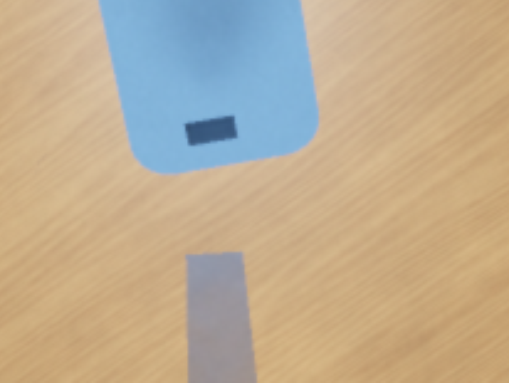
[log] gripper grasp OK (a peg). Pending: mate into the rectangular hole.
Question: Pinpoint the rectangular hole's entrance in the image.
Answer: x=211, y=130
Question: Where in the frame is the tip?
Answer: x=214, y=261
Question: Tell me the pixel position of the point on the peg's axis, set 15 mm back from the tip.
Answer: x=218, y=325
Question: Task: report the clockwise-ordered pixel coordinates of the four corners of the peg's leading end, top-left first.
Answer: x=189, y=255, x=238, y=252, x=238, y=267, x=190, y=270
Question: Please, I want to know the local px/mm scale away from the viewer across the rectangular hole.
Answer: 3.5
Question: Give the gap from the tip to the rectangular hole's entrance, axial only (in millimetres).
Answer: 41.9
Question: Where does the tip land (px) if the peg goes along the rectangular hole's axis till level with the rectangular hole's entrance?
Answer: x=212, y=130
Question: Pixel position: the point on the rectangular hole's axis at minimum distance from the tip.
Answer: x=213, y=261
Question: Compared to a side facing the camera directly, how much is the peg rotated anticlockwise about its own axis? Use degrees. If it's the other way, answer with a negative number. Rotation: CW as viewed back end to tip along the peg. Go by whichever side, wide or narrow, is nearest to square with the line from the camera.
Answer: -2
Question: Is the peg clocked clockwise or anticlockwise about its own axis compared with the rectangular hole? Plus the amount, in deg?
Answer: 9° clockwise
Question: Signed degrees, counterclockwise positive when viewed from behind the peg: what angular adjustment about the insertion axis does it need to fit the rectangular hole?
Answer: +9
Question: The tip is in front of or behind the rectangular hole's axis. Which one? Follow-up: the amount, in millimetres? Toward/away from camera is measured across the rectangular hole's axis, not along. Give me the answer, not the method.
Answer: 0.0 mm
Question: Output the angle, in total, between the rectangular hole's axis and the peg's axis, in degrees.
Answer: 2
